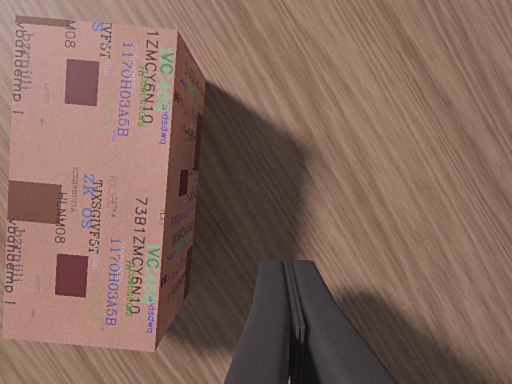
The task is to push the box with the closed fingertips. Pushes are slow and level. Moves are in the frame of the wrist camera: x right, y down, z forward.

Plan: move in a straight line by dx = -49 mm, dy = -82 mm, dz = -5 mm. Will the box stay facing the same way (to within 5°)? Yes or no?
No

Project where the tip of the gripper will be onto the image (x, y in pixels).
[143, 51]
